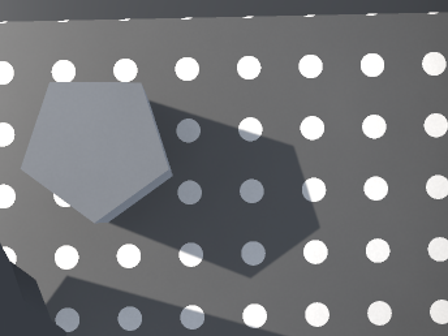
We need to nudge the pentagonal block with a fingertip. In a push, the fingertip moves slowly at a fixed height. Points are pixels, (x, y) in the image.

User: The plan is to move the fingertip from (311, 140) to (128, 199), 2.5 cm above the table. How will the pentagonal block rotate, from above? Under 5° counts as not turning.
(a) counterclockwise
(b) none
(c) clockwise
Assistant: c
